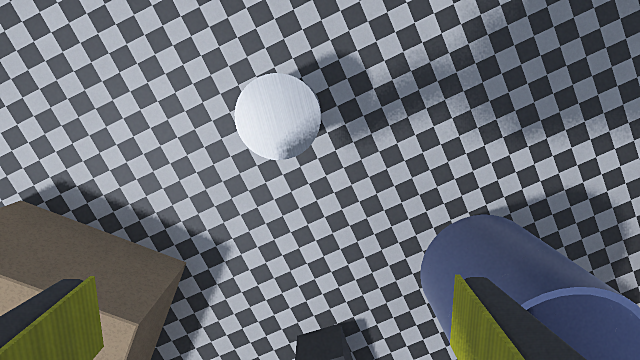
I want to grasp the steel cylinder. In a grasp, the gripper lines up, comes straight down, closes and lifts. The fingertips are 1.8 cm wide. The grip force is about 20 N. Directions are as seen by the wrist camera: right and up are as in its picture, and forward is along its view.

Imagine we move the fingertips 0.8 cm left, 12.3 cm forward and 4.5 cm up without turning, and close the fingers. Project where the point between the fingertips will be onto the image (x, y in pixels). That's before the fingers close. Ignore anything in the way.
[285, 151]

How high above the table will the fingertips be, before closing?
1.7 cm

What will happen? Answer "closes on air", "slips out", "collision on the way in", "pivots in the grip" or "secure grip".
slips out
